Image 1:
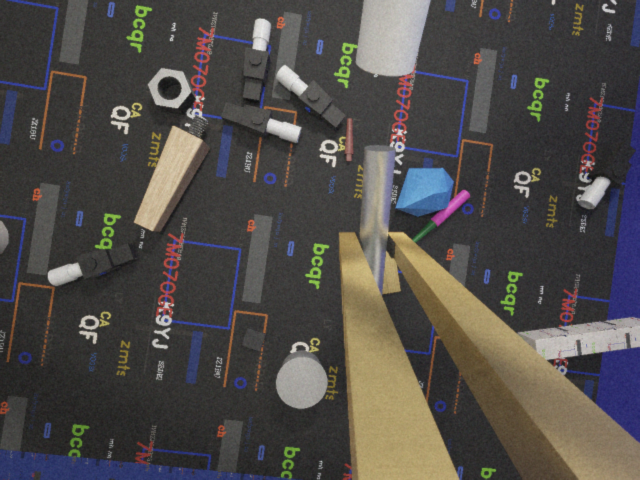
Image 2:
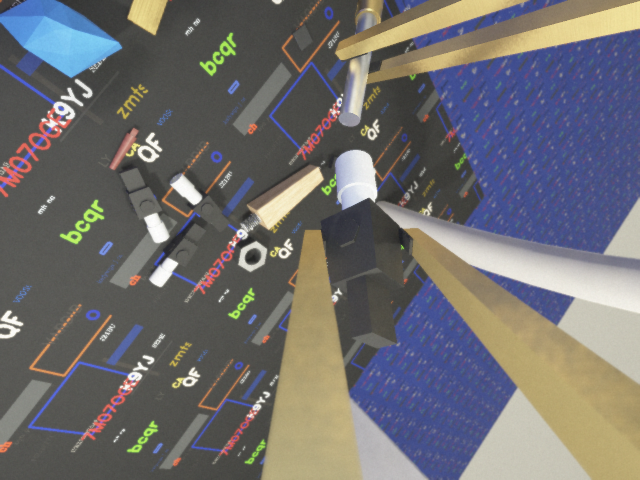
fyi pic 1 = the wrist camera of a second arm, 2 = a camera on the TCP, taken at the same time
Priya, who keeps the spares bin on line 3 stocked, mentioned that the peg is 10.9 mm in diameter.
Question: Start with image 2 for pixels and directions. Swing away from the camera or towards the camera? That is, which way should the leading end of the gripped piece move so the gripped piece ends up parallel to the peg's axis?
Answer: Towards
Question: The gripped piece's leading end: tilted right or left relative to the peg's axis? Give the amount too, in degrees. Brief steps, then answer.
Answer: Leading end at [353, 163]
50 mm back along its center line: [364, 255]
If it were straight, that would be at [336, 265]
The difference has a component of 24.7 px right
At about 2.43 px/mm, that's 24.7 / 2.43 = 10.2 mm
Its back end leans asin(10.2 / 50) = 12° that way, so its leading end points left
Final answer: 12 deg left
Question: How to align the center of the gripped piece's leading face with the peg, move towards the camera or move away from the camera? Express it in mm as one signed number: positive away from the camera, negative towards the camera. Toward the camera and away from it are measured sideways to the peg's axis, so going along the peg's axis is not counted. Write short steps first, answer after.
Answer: Image 2: leading end at [353, 163], peg at [349, 119]
Image 1: leading end at [384, 65], peg at [380, 148]
Let g be the gap along the axis, d the offset away from image 2's camera, and s the offset to the right in image 2
s ≈ 5.8 mm
In image 2 it looks 18.9 mm out along the axis: 0.8 g + 0.6 d - 0.01 s = 18.9
In image 1 it looks -0.6 mm across the axis (right is positive): -0.87 d - 0.5 s = -0.6
Solving: g = 25.7 mm, d = -2.6 mm
Final answer: 2.6
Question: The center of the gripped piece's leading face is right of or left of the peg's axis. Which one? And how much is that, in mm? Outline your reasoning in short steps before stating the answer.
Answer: Leading end at [353, 163], peg at [349, 119]
Gap along the axis ≈ 25.8 mm
Pushed straight on, it lands at [361, 118]
Its miss has a component of 11.7 px right
Scale that way ≈ 2.01 px/mm
Offset = 11.7 / 2.01 = 5.8 mm
Final answer: 5.8 mm right
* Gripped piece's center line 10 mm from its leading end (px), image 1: [391, 28]
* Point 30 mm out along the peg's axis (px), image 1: [387, 50]
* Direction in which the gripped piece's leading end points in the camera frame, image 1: [-0.07, 0.71, 0.70]
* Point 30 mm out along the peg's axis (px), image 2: [339, 172]
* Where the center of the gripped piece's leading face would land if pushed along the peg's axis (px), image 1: [378, 152]
